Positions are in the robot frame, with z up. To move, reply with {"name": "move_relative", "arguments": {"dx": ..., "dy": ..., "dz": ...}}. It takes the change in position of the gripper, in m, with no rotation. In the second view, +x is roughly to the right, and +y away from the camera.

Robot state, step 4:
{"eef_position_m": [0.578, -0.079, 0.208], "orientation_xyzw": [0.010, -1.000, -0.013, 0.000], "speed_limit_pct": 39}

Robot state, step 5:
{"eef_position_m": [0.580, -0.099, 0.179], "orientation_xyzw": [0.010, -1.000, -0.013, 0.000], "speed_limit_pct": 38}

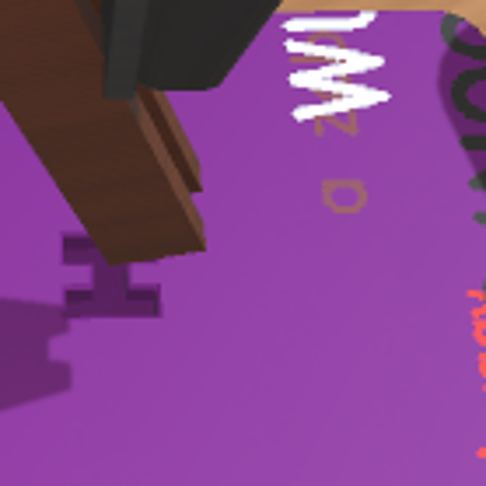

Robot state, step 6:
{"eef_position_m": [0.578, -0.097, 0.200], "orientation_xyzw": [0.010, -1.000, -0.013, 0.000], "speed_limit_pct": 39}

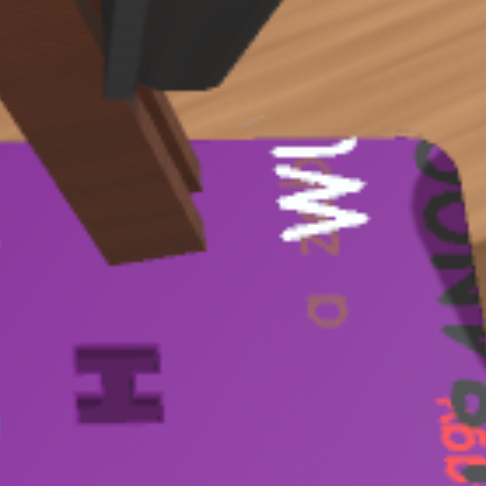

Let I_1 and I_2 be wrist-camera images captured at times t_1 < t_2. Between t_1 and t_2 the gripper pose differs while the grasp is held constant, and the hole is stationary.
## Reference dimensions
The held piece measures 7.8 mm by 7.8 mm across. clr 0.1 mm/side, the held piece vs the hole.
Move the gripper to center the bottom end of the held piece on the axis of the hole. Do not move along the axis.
{"name": "move_relative", "arguments": {"dx": -0.001, "dy": 0.001, "dz": 0.000}}
